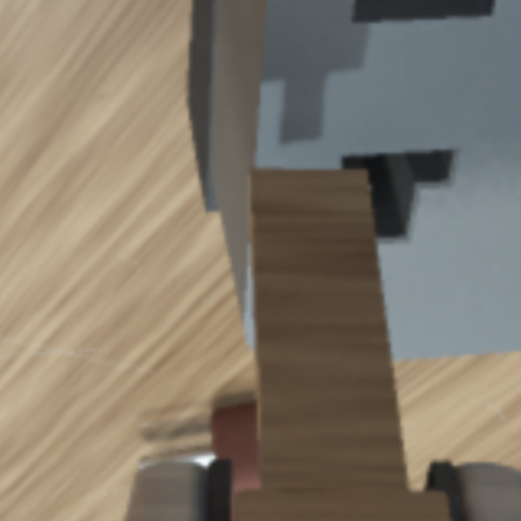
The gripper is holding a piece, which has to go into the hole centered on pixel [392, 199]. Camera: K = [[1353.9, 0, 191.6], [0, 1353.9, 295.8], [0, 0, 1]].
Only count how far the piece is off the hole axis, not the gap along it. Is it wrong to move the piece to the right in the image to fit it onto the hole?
No

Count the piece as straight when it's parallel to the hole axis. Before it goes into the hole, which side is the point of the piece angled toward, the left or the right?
It's angled toward the right.

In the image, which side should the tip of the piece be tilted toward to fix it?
Left

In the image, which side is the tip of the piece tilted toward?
Right

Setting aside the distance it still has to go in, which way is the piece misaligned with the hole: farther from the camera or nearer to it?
Nearer

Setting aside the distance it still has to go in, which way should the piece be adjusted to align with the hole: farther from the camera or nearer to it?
Farther
